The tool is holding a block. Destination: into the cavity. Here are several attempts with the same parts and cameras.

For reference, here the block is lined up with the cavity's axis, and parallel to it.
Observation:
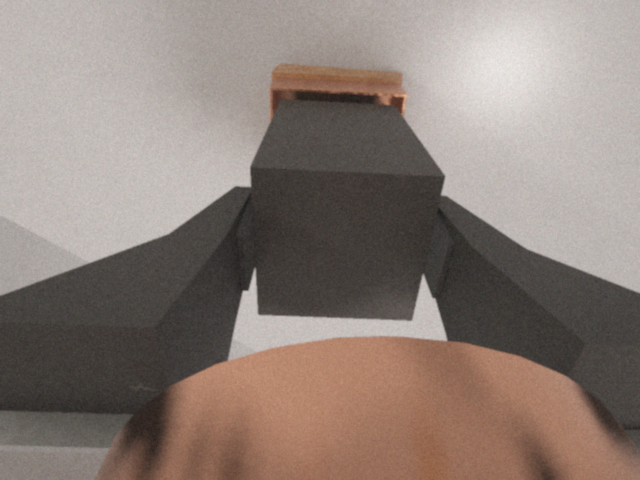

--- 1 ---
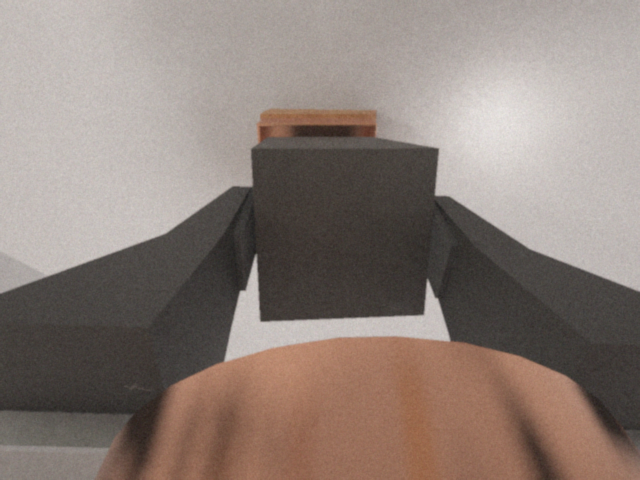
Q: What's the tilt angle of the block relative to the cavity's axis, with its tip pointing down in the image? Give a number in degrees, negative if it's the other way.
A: 6.6
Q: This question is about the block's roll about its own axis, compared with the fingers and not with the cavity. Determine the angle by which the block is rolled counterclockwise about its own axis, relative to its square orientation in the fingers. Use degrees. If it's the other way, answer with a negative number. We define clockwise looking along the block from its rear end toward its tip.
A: 2.6
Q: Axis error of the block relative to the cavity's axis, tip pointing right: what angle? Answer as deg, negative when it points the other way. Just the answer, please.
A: -5.0
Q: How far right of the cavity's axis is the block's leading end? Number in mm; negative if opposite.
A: 2
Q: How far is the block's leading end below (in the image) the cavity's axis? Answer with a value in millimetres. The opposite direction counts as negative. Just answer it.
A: -1
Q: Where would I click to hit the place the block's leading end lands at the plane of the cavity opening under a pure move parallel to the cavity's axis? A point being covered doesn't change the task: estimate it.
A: (321, 181)

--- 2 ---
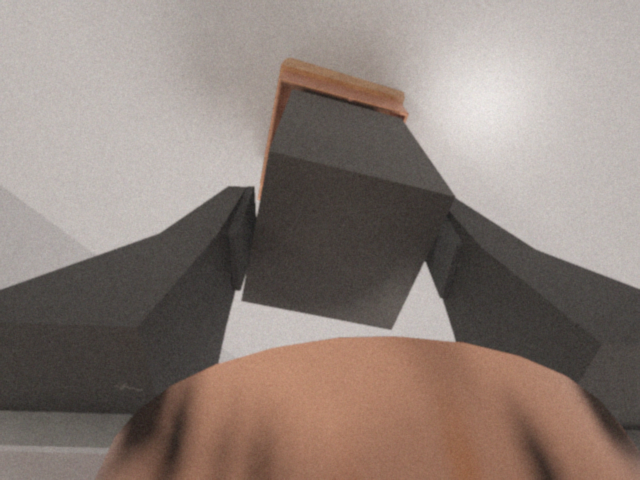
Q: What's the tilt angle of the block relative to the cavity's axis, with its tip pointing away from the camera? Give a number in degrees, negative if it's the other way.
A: 0.0
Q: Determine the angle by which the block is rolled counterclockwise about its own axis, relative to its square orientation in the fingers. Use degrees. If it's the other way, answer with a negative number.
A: -11.6
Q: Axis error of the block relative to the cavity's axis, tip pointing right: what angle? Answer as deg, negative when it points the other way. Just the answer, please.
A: 0.0
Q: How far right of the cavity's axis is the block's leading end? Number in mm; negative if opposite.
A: 2
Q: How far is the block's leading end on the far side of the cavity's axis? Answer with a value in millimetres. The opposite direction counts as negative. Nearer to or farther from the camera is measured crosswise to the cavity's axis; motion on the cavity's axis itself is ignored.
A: -2
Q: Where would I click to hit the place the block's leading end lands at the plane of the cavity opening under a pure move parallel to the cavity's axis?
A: (333, 155)

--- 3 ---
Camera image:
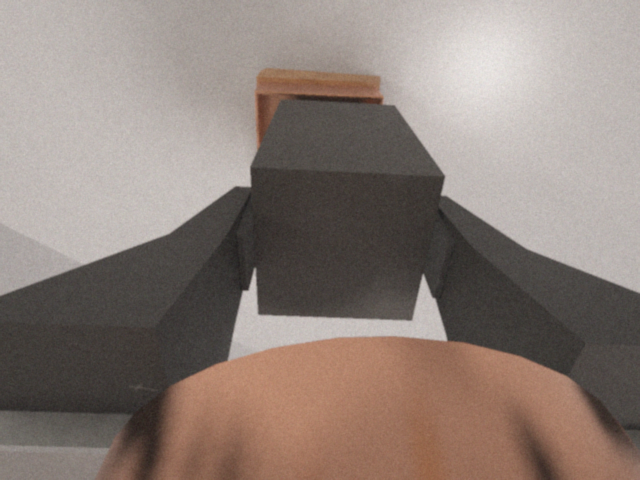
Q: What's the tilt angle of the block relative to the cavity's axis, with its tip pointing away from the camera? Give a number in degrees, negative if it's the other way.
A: 0.3
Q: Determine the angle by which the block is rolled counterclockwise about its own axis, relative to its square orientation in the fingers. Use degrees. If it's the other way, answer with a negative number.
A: 0.0
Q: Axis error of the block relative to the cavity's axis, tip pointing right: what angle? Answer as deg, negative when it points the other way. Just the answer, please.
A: 1.9
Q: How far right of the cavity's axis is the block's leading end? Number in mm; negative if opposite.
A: 8
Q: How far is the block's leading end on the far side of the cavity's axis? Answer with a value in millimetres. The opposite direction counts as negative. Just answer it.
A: -3
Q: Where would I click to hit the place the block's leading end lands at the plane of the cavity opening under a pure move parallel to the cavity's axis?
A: (333, 149)

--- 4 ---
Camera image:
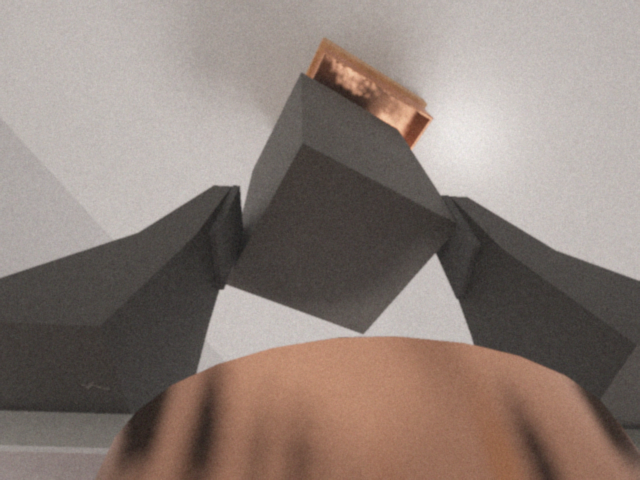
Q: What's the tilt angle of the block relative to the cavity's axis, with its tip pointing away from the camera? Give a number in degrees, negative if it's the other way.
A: -3.4
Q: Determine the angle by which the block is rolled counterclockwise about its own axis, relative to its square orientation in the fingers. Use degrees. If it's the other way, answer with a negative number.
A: -26.8
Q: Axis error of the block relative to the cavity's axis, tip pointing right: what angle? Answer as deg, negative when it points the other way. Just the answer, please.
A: -2.6
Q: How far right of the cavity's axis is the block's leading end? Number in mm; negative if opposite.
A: -12
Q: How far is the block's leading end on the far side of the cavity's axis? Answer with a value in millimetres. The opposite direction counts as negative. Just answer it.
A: -2
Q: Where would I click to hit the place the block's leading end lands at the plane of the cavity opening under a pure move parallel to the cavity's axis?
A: (323, 141)
